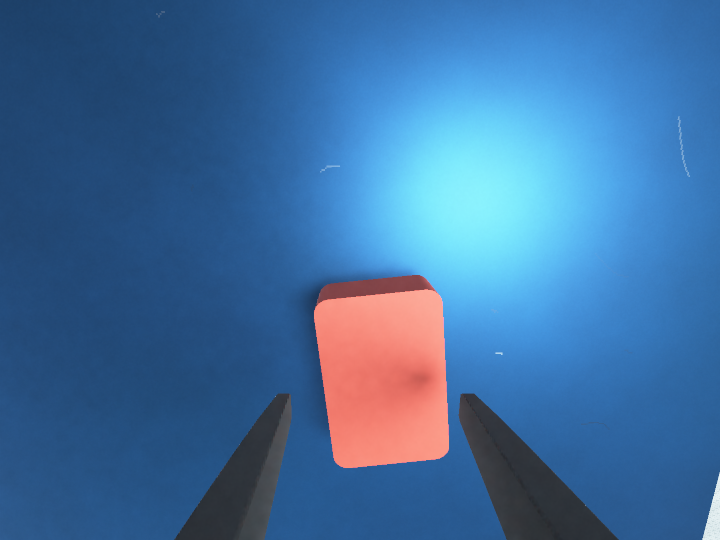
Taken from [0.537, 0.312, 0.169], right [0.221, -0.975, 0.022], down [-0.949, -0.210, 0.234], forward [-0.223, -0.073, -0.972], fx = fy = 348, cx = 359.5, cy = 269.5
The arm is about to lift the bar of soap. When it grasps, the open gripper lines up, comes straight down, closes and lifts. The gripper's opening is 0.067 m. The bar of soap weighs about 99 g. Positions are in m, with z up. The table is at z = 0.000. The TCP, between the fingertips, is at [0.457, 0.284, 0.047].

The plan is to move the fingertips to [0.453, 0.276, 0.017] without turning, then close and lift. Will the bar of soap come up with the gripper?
Yes

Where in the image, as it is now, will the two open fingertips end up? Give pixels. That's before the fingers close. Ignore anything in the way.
[317, 376] and [455, 376]

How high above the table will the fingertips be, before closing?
0.017 m

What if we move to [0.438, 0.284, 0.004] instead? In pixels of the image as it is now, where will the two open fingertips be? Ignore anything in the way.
[298, 385] and [425, 385]

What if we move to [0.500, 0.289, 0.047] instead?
[299, 302] and [480, 302]

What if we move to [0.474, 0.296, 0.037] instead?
[273, 349] and [436, 350]

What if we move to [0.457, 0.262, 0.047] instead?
[345, 415] and [511, 414]

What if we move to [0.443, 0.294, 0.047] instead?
[260, 431] and [426, 430]

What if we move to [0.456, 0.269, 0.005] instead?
[333, 362] and [462, 362]

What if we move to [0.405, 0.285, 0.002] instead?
[287, 436] and [407, 436]
